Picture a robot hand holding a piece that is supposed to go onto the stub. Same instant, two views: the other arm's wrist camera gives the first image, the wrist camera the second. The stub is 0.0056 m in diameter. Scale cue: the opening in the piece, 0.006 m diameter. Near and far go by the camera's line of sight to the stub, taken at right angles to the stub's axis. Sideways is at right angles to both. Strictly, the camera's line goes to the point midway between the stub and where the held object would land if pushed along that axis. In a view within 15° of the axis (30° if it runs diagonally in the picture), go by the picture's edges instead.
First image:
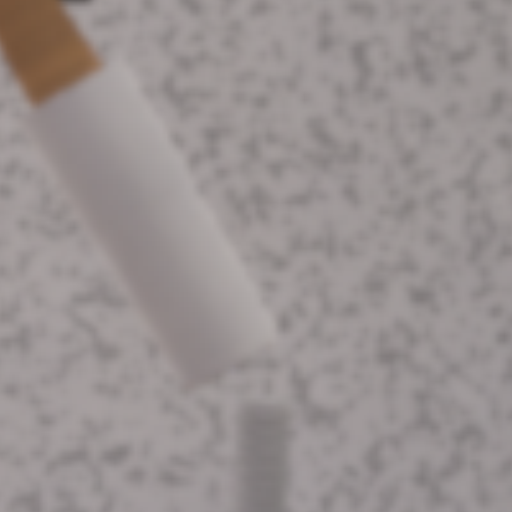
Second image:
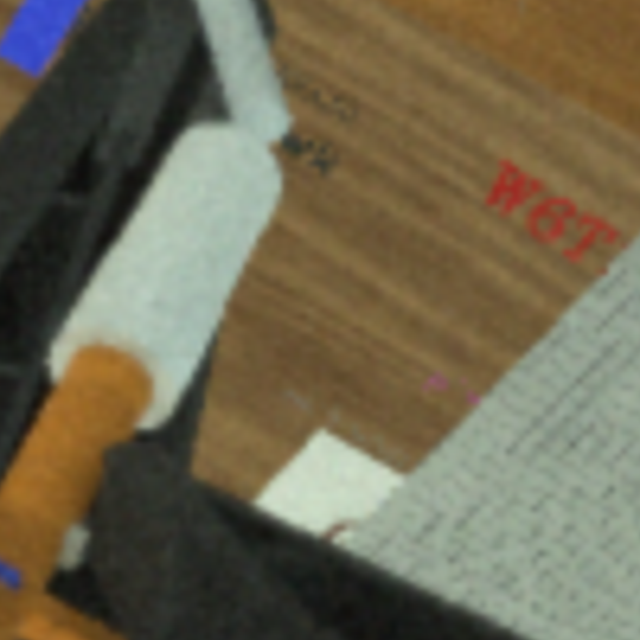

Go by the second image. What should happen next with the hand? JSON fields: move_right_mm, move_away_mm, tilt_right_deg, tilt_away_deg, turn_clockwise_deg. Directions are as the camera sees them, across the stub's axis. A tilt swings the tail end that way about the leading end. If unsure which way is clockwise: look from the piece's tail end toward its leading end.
{"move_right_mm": 4.7, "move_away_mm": 0.0, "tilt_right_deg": 28, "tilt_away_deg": 16, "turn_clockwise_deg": 0}
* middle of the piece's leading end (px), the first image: (229, 359)
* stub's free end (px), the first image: (263, 399)
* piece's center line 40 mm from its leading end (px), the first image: (21, 11)
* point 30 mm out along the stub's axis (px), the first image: (268, 104)
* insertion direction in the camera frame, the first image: [0.00, 0.98, 0.22]
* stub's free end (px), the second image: (263, 124)
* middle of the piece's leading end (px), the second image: (227, 169)
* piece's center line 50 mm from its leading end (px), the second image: (24, 532)
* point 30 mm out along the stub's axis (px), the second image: (332, 362)
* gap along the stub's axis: 4.3 mm
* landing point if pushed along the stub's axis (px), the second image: (218, 138)
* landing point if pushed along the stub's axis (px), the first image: (228, 402)
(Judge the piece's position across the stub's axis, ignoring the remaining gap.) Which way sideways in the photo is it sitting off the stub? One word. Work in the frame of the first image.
left
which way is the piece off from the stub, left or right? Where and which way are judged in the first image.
left
